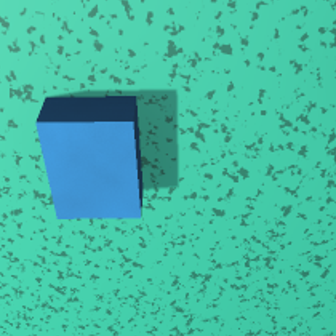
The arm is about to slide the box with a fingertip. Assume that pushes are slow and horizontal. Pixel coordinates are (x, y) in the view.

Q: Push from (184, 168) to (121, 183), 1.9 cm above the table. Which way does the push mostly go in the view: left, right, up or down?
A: left

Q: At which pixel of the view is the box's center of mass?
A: (95, 159)

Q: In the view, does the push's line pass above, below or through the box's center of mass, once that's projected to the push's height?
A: Below it

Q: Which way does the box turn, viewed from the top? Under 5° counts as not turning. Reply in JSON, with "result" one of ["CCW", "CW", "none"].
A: {"result": "CW"}
